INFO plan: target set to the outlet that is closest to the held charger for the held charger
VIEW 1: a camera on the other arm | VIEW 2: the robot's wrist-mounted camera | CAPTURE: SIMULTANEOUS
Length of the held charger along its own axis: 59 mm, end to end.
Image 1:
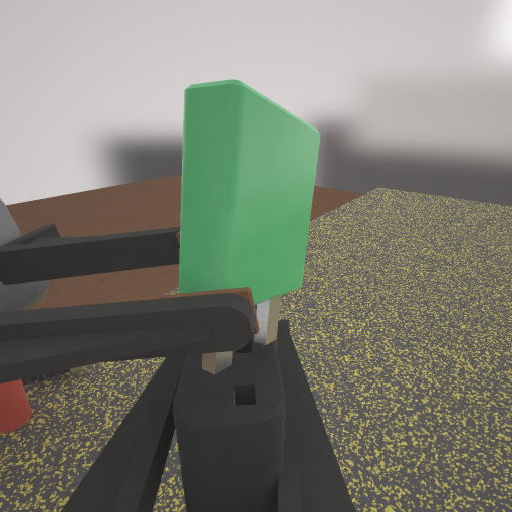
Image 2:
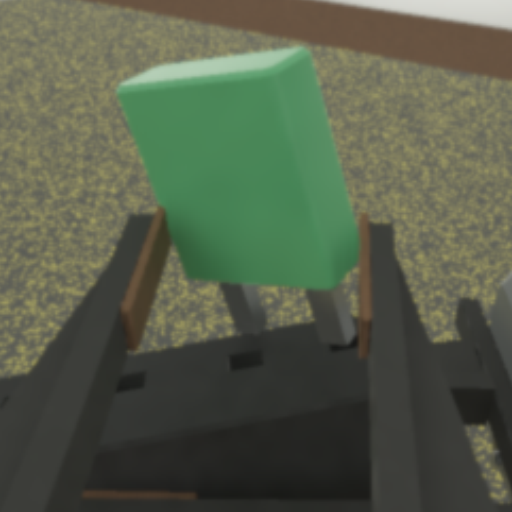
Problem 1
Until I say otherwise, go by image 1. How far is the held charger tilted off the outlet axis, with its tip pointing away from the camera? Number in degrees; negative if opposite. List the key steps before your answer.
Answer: If it were straight, the held charger would be seen about 57° from end-on
It's seen about 65° from end-on
Its tail end leans 65 - 57 = 8° further from the camera, so its tip points nearer to the camera
Answer: -8
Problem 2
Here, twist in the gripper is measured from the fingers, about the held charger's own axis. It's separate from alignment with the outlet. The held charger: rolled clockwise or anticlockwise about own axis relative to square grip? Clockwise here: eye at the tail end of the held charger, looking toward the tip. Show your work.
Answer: Across its tip, its midline runs from (237, 351) to (249, 356)
Square in the fingers, that would run from (236, 353) to (250, 354)
So it's rolled about 28° clockwise
Answer: clockwise
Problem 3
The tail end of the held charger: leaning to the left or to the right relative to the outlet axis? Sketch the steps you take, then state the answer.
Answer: Tip at (243, 354)
50 mm back along its center line: (259, 155)
If it were straight, that would be at (236, 151)
The difference has a component of 23.7 px to the right
At about 4.52 px/mm, that's 23.7 / 4.52 = 5.2 mm
Its tail end leans asin(5.2 / 50) = 6° that way, so its tip points to the left
Answer: right
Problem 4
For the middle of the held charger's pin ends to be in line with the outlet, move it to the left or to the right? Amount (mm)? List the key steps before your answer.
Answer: Tip at (243, 354), outlet at (244, 367)
Gap along the axis ≈ 4.5 mm
Pushed straight in, it lands at (244, 368)
Its miss has a component of 0.5 px to the left
Scale that way ≈ 3.67 px/mm
Offset = 0.5 / 3.67 = 0.1 mm
Answer: 0.1 mm right
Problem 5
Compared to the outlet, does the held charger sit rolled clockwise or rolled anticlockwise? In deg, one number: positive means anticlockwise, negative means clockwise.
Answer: -36
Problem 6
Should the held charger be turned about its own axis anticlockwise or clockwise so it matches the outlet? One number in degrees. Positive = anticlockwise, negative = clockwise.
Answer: 36
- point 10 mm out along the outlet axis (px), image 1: (243, 335)
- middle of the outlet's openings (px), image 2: (296, 350)
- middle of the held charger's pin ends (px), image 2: (294, 334)
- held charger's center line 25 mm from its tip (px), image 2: (261, 232)
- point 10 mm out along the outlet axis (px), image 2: (289, 313)
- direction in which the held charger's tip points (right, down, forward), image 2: [0.23, 0.90, 0.37]
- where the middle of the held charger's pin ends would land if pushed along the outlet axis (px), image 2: (297, 350)
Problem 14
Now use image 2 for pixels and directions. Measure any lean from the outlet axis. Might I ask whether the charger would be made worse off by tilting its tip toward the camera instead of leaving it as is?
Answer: Yes
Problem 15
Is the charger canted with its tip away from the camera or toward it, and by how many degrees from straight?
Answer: Tip toward the camera, 6°
